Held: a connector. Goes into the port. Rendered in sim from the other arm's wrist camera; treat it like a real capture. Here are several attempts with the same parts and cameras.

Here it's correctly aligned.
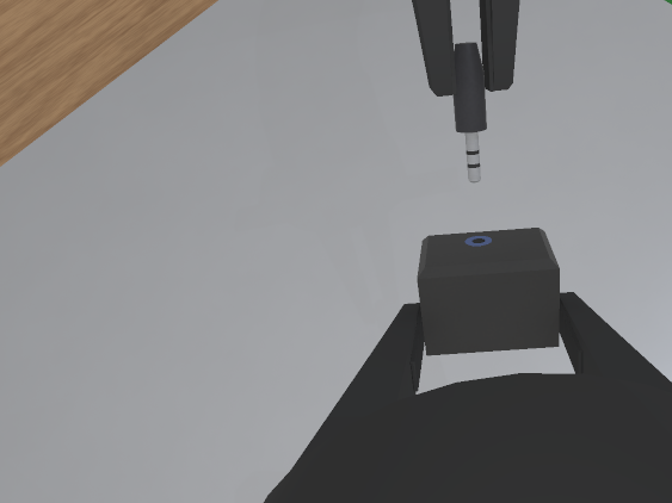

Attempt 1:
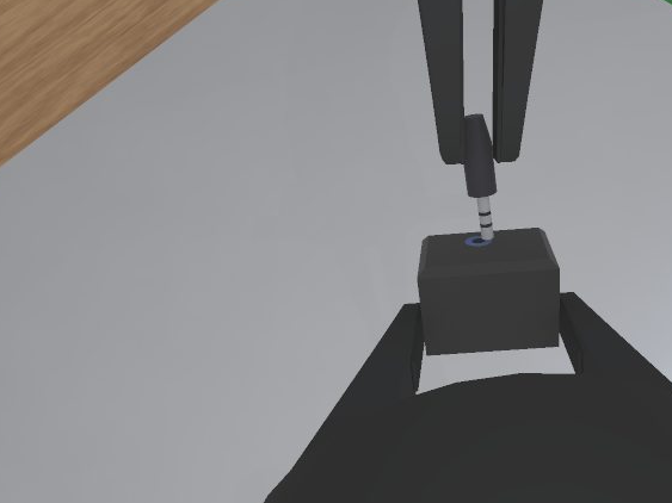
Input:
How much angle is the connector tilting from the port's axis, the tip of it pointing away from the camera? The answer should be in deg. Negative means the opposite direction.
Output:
0.8
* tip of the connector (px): (487, 239)
